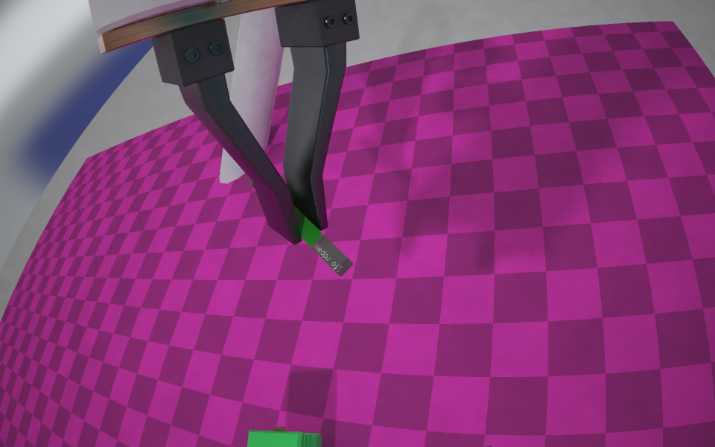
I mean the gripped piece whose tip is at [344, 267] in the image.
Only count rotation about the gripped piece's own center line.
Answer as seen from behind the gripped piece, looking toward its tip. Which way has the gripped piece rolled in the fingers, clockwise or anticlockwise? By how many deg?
28.5° clockwise
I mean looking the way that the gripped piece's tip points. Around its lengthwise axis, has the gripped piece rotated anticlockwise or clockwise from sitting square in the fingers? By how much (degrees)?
28.5° clockwise
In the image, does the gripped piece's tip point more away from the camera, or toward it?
Toward
